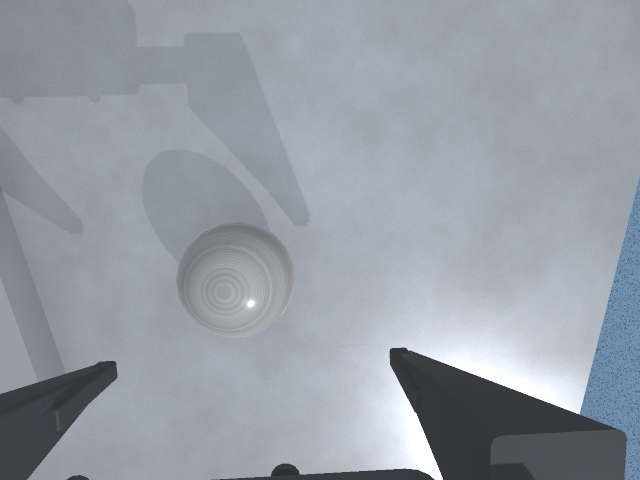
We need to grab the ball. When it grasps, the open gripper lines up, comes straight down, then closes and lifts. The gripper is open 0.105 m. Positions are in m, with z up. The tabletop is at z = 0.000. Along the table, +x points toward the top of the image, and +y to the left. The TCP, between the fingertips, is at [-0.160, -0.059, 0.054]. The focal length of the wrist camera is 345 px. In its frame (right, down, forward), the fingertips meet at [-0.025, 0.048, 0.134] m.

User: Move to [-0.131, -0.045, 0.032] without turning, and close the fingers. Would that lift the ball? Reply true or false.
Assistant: true
